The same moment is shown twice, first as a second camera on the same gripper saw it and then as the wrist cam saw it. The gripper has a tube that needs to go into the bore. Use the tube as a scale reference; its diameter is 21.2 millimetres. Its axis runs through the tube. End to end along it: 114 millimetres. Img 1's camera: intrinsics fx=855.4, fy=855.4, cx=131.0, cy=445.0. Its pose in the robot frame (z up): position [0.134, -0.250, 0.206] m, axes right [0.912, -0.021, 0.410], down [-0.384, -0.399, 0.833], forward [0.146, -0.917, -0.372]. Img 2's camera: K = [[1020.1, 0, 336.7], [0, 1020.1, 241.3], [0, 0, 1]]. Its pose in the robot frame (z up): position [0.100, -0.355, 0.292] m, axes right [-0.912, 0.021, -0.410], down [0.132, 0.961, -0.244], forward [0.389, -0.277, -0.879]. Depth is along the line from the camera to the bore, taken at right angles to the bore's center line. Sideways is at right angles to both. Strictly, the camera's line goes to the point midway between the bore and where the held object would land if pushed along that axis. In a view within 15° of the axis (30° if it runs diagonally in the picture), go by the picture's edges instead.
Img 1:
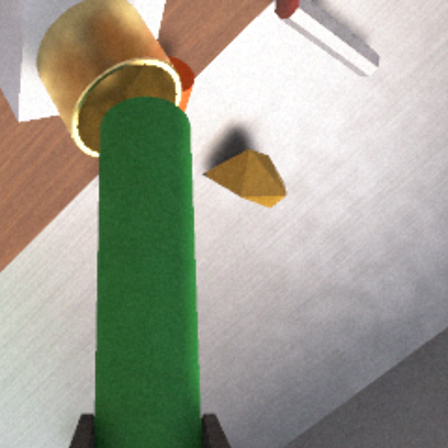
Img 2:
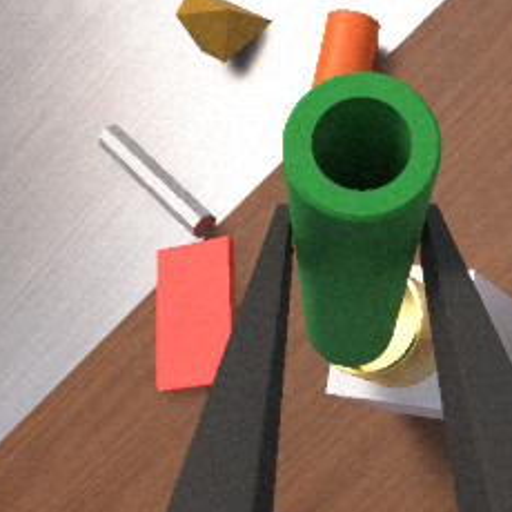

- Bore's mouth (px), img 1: (127,111)
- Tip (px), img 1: (145,131)
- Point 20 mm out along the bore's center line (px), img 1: (162,170)
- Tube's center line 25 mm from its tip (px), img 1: (146,218)
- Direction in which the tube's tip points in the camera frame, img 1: [0.00, -0.92, 0.39]
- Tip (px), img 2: (350,323)
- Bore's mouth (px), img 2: (367,318)
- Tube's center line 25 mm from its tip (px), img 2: (352,299)
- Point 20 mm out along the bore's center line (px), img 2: (333,302)
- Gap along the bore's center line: 10.2 mm
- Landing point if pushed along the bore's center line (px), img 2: (367,330)
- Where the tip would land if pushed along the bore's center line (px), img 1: (127,101)
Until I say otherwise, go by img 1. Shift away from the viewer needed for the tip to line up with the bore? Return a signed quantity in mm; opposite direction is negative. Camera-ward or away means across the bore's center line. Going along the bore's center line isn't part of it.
2.9
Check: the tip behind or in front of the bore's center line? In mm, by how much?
2.9 mm in front
